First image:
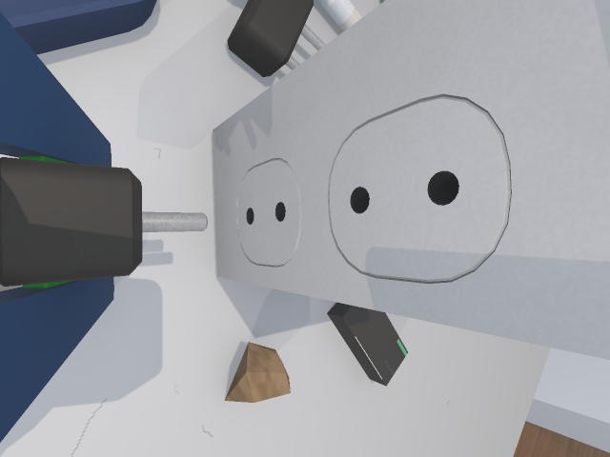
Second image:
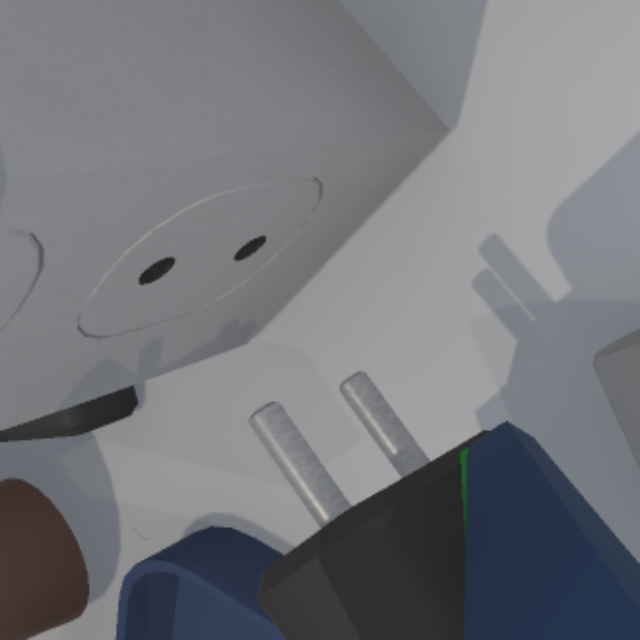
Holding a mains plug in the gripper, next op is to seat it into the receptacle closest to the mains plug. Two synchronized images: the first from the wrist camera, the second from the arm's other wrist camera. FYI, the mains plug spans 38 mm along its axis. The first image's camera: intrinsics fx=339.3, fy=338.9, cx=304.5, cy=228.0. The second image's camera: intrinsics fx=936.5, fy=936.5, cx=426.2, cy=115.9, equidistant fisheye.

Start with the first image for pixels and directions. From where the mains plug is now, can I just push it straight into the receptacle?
Not yet. Tilt the mains plug's rear end 3° farther from the camera, pivoting on its tip. Roll it 3° counterclockwise, as seen from its rear end. Shift the mains plug 2.2 mm up in the image and 2.1 mm farther from the camera. Then push it straight in.
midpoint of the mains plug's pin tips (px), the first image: (190, 222)
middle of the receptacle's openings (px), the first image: (264, 214)
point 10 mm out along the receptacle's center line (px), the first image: (233, 214)
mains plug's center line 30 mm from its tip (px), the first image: (46, 222)
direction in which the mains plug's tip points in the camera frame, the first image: [0.78, -0.01, 0.63]
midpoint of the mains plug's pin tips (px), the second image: (309, 393)
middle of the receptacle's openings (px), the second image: (206, 259)
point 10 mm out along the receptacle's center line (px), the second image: (248, 318)
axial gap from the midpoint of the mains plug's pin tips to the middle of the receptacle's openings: 23.1 mm
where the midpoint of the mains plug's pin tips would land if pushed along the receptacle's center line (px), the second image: (205, 250)
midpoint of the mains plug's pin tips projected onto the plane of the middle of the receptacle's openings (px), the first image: (267, 221)
